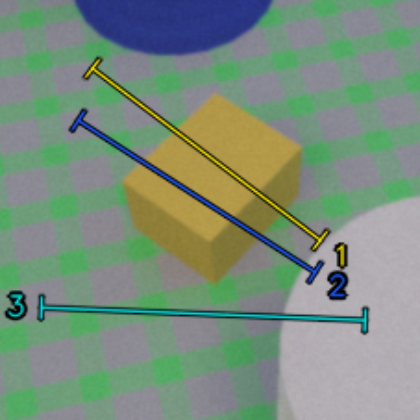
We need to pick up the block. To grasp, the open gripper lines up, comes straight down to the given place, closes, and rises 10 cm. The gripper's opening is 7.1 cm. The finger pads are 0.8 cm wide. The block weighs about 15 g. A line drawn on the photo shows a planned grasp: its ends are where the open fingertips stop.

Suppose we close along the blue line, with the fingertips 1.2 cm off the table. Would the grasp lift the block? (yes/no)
yes
